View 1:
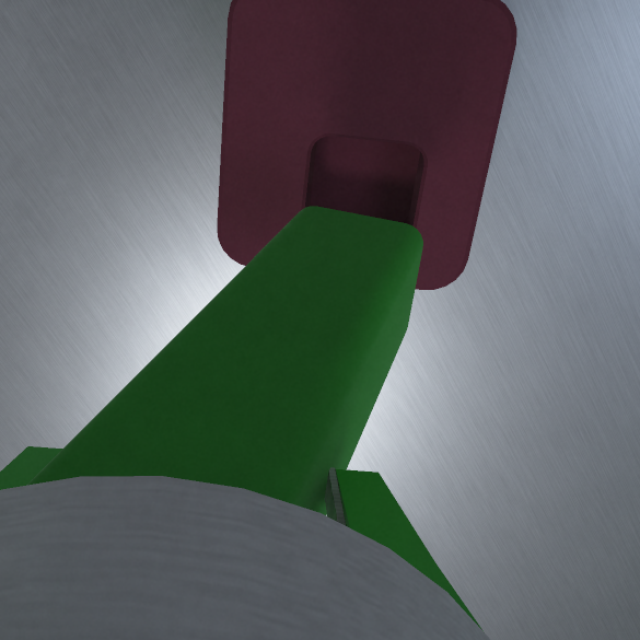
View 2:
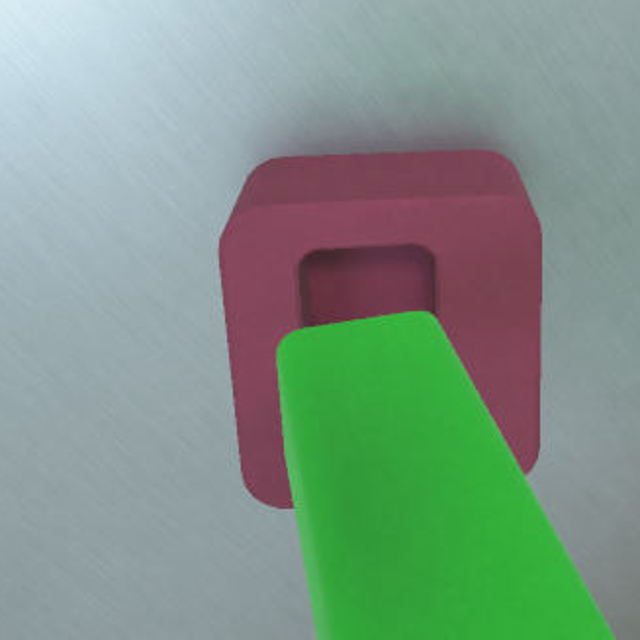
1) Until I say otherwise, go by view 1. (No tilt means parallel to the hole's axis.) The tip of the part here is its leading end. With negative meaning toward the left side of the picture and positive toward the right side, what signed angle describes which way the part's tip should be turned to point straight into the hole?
-11.5°
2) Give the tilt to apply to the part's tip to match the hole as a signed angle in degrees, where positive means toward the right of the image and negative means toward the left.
-11.5°
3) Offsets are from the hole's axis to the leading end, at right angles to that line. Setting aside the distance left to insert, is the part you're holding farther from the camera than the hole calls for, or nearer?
Farther
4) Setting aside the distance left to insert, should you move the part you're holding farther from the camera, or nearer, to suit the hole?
Nearer
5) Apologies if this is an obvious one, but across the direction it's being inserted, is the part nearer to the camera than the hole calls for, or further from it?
further
